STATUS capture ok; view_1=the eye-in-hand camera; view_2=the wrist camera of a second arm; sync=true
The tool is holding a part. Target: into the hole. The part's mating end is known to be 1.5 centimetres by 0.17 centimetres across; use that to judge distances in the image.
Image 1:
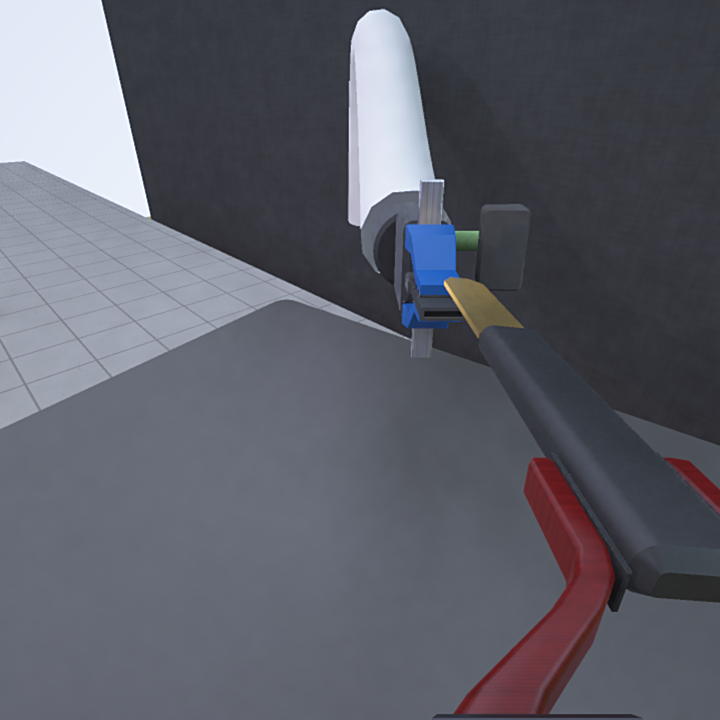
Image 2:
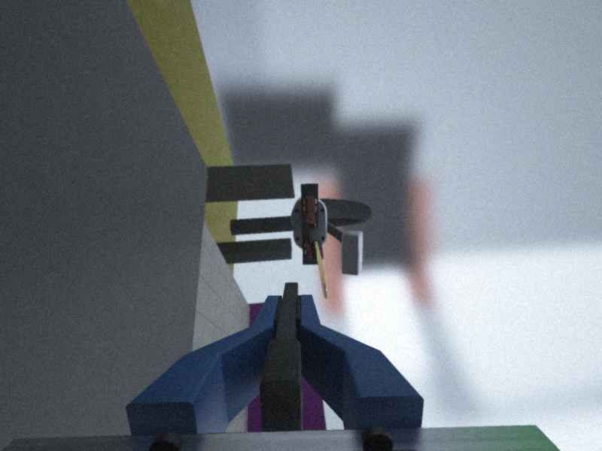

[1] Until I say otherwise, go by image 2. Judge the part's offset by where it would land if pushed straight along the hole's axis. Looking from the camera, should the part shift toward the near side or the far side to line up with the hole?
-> Far side

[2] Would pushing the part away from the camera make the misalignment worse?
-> No

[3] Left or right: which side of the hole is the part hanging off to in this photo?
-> right

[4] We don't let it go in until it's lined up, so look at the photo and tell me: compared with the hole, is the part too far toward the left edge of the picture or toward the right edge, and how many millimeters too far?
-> Toward the right edge, 15.2 mm
